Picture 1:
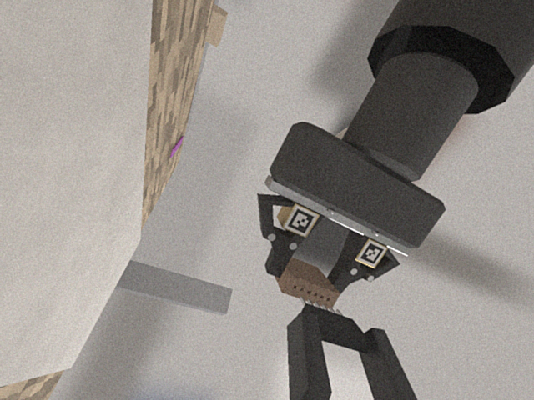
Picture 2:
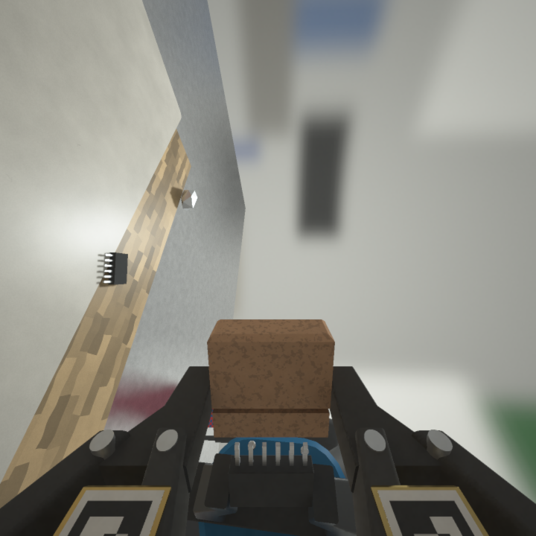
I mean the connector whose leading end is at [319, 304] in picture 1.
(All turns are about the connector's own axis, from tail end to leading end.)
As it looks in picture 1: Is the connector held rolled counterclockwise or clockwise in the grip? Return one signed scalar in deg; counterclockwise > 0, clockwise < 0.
-6
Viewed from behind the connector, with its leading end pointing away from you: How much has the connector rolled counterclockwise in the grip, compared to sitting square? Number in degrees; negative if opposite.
-6
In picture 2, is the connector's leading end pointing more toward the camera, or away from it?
toward
